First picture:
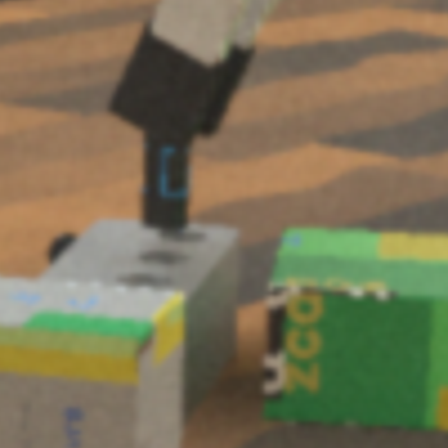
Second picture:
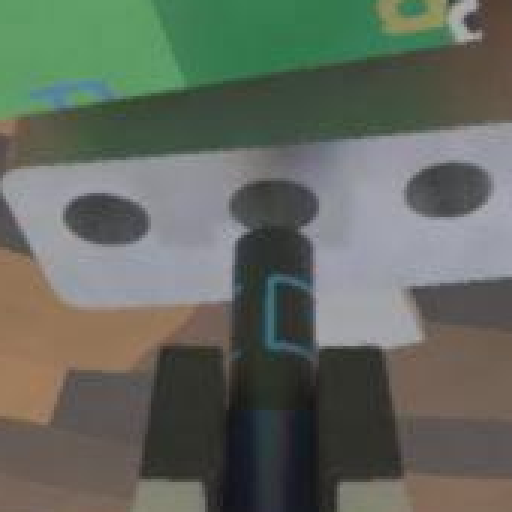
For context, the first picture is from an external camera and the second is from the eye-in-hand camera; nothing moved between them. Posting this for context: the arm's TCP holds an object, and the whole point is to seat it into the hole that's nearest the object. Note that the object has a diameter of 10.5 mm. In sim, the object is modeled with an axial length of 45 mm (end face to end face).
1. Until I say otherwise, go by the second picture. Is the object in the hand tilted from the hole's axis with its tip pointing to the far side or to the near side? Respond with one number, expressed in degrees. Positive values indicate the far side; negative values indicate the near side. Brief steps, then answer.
Tip at (274, 248)
30 mm back along its center line: (271, 459)
If it were straight, that would be at (272, 460)
The difference has a component of 0.4 px to the near side
At about 3.55 px/mm, that's 0.4 / 3.55 = 0.1 mm
Its rear end leans asin(0.1 / 30) = 0° that way
So: 0
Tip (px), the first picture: (164, 226)
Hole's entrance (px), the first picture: (163, 257)
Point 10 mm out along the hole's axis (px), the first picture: (164, 212)
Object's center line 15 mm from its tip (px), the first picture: (166, 158)
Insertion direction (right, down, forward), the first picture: [-0.04, 0.92, 0.39]
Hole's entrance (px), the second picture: (274, 207)
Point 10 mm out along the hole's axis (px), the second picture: (273, 268)
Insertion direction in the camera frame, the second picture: [0.01, -0.69, 0.72]
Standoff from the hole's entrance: 6.9 mm
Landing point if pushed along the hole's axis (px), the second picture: (274, 206)
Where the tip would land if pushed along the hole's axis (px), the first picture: (164, 257)
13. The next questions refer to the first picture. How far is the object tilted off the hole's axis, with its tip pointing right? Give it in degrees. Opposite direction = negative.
0
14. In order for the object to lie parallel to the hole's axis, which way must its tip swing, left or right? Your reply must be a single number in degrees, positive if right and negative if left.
0
